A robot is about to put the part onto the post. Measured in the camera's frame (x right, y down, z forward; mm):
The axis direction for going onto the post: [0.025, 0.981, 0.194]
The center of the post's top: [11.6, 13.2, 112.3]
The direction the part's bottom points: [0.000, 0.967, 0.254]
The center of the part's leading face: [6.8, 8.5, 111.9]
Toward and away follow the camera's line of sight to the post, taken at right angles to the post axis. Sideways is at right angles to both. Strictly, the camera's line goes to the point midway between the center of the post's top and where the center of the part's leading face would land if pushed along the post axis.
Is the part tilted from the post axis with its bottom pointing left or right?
Left

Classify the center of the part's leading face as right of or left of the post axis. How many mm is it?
Left, 4.7 mm

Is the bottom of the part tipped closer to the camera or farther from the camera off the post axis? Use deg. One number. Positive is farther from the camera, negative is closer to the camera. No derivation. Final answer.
3
